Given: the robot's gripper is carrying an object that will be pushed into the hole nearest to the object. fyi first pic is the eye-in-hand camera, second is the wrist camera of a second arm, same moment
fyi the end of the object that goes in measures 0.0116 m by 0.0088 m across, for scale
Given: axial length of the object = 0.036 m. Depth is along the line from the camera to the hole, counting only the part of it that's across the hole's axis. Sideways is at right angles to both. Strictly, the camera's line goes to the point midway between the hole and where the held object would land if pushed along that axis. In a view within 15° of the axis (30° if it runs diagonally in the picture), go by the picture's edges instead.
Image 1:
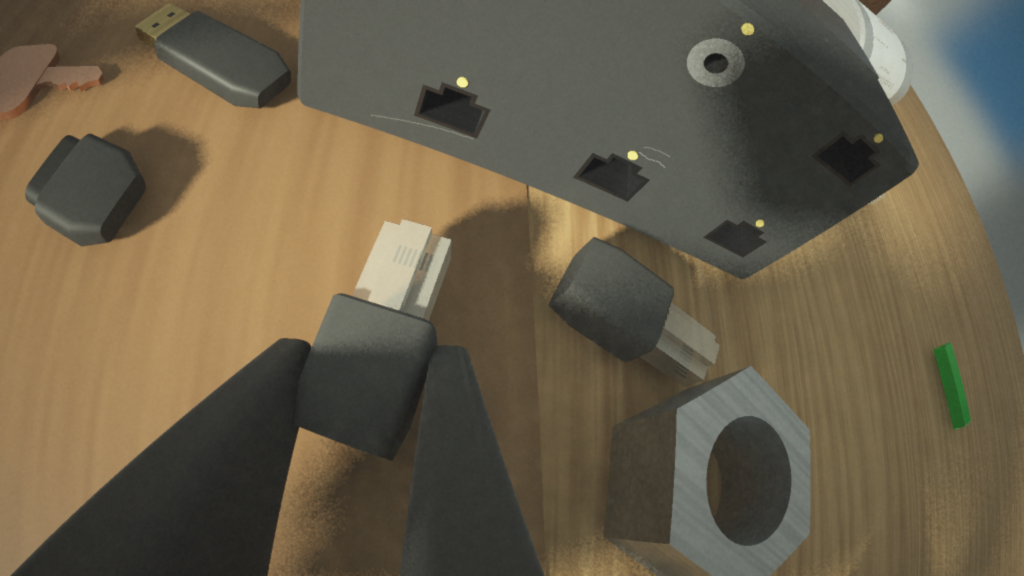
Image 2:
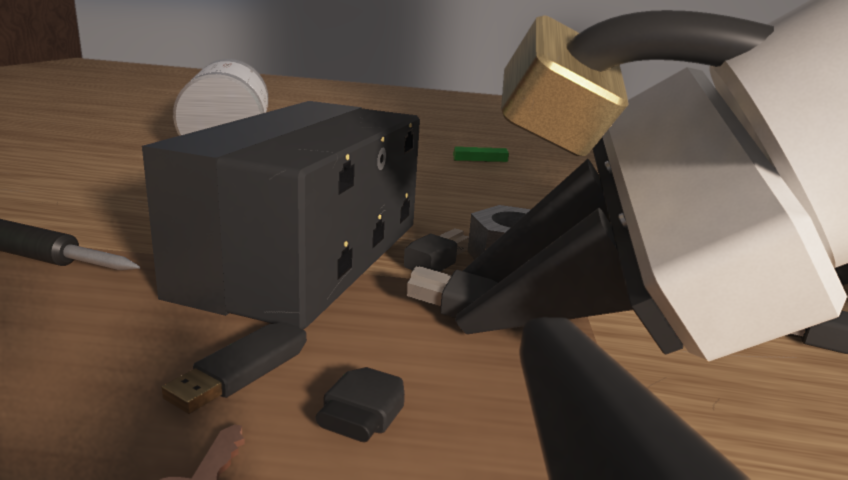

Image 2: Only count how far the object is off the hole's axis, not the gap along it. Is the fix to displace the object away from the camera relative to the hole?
No
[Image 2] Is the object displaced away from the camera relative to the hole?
Yes
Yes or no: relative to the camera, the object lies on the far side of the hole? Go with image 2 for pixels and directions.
Yes
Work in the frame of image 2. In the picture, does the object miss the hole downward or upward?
It misses downward in the picture.
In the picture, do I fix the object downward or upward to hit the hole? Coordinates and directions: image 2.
Fix it upward in the picture.
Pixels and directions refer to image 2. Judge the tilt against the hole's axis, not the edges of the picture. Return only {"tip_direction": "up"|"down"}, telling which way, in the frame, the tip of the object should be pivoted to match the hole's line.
{"tip_direction": "down"}
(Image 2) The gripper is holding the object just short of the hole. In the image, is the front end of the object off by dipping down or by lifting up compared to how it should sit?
up
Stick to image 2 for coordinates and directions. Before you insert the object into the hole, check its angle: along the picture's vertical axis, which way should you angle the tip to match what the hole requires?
Down
